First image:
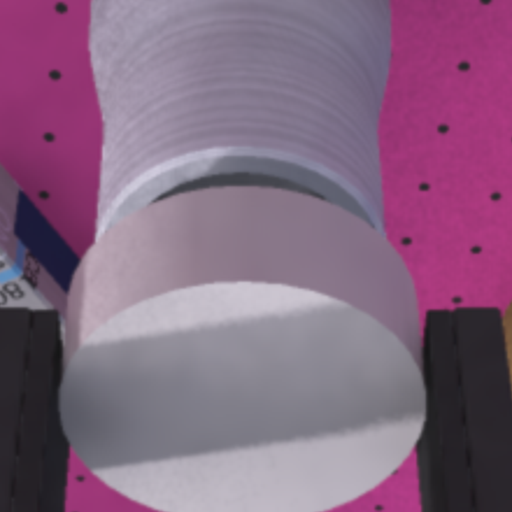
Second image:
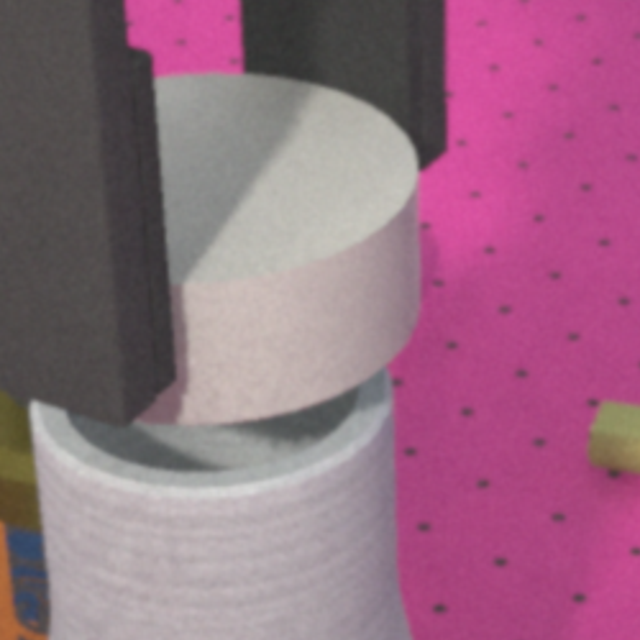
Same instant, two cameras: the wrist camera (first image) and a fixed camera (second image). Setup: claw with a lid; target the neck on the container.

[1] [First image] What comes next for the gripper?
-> It's lined up and straight, so guide it straight on.
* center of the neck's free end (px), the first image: (241, 264)
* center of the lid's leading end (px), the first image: (243, 316)
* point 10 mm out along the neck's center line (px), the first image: (241, 336)
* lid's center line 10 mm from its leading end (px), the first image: (243, 393)
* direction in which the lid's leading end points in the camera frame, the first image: [-0.02, -0.78, 0.63]
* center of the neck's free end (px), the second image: (211, 388)
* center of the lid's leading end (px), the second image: (206, 309)
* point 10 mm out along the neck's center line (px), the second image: (204, 282)
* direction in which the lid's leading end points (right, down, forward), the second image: [0.02, 0.83, 0.55]
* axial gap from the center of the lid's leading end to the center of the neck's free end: 7.4 mm
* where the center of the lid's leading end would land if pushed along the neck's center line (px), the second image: (211, 387)
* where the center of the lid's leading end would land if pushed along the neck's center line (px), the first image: (243, 264)
